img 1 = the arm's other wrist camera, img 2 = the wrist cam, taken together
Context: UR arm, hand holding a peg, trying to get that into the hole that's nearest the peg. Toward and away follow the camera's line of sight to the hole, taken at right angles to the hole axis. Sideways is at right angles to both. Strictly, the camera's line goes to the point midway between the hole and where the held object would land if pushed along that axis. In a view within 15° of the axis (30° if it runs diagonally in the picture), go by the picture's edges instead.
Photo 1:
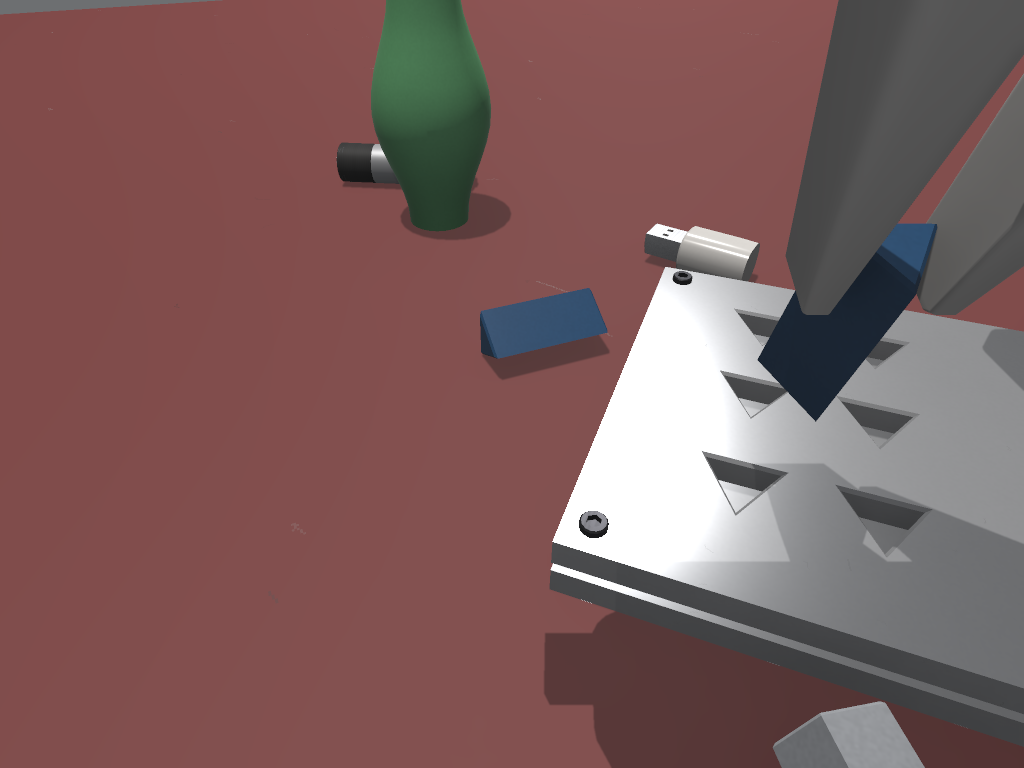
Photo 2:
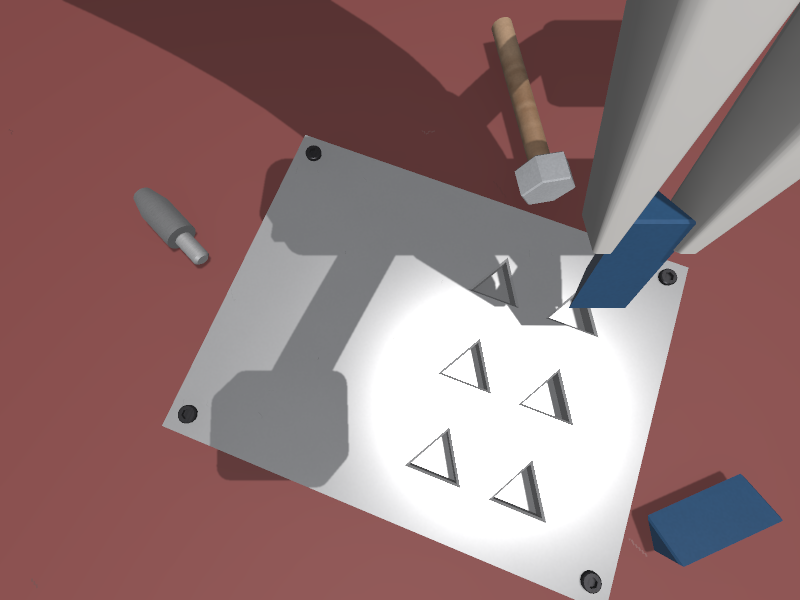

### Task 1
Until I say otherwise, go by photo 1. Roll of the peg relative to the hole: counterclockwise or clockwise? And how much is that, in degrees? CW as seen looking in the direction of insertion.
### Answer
Counterclockwise, 21°
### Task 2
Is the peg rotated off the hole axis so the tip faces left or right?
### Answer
Left
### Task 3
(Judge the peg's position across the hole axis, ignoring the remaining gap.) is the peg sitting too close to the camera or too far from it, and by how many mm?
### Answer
too far from the camera, 3 mm
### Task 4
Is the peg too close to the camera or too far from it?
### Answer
Too far
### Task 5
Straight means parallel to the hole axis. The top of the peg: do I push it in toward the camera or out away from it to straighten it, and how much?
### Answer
Out away from the camera, 16 degrees
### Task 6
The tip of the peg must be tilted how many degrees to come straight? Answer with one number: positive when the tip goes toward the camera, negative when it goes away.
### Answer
+16°
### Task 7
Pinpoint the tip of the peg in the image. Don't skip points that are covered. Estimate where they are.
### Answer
[802, 381]
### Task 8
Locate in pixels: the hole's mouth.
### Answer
[741, 478]
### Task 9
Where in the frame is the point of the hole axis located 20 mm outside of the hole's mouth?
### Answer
[768, 395]
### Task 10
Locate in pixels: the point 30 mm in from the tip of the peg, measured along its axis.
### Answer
[893, 248]
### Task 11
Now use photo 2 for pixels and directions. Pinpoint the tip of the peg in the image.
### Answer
[592, 295]
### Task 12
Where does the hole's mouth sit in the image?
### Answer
[576, 313]
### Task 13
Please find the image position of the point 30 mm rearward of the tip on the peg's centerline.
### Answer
[653, 209]
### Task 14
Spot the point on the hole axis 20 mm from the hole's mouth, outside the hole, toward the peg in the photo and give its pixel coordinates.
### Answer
[607, 296]
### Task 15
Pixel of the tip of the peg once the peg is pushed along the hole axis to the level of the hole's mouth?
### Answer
[559, 314]
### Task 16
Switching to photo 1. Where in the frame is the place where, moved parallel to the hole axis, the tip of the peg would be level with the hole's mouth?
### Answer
[767, 477]
